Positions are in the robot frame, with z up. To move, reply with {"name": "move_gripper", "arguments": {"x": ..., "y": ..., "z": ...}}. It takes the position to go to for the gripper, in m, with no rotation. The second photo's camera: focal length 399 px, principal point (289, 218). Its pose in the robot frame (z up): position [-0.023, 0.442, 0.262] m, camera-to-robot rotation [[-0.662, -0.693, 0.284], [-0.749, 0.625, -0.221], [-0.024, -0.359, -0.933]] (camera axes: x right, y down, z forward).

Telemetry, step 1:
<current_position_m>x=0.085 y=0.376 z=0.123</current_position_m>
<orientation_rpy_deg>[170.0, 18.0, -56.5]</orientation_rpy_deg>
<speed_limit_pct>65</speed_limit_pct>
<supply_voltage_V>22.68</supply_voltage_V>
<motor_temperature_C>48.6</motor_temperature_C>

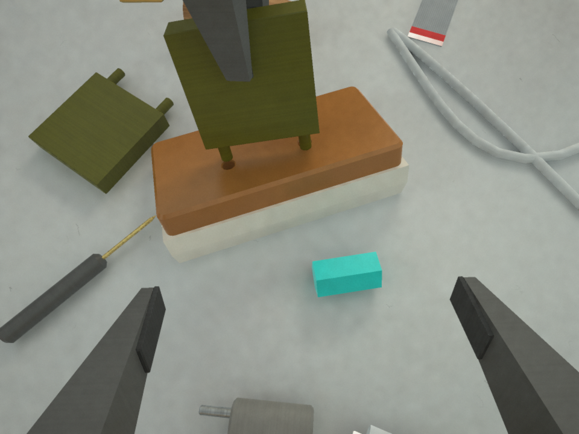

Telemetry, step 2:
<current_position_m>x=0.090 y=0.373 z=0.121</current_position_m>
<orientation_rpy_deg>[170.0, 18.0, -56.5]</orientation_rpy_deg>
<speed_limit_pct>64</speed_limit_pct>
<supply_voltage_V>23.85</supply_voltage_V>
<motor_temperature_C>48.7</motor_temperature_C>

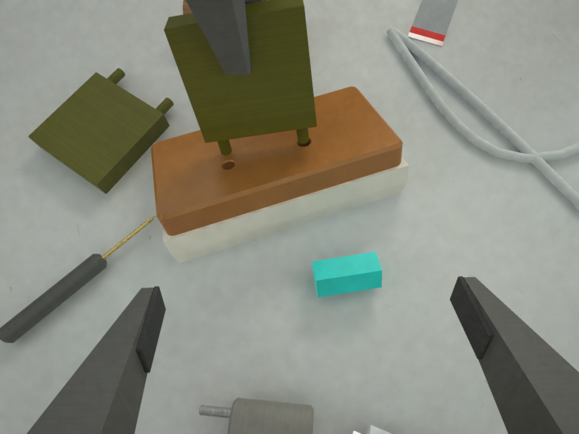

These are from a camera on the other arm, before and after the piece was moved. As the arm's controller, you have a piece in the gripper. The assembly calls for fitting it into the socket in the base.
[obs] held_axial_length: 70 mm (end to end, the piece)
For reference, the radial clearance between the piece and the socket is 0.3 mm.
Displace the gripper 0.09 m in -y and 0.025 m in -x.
{"name": "move_gripper", "arguments": {"x": 0.065, "y": 0.283, "z": 0.121}}
